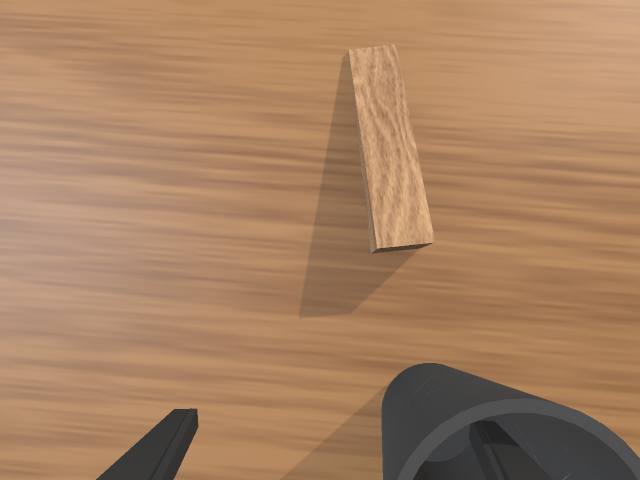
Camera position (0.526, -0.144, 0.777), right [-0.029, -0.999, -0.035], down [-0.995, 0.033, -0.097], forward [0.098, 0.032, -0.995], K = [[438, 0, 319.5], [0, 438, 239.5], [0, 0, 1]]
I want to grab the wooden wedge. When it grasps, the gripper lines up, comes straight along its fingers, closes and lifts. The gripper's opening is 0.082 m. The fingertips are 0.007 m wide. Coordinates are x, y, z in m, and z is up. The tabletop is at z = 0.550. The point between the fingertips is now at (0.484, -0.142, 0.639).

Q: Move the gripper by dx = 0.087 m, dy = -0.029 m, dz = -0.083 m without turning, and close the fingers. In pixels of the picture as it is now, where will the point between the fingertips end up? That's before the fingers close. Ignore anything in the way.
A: (385, 191)

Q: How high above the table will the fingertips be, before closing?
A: 0.006 m

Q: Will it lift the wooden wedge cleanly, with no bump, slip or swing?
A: Yes
